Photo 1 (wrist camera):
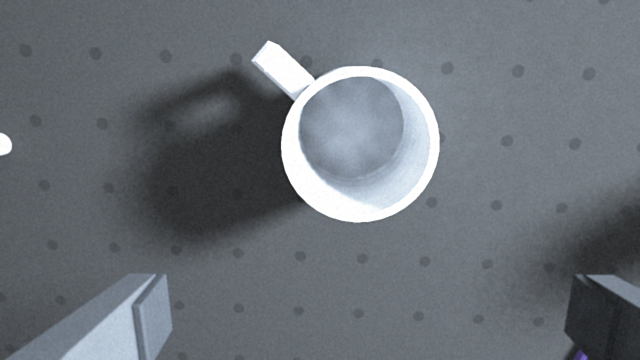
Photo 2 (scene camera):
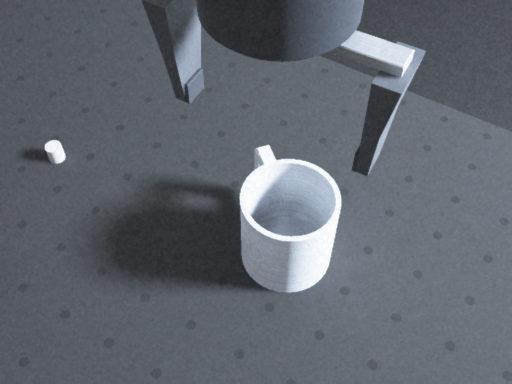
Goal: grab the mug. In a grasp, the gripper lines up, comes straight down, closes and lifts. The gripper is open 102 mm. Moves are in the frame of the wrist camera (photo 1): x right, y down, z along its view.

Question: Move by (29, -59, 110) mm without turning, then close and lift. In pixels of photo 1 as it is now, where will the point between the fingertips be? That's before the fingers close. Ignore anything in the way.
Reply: (399, 126)

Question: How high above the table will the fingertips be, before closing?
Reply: 46 mm

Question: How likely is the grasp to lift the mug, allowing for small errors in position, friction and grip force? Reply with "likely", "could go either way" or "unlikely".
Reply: unlikely
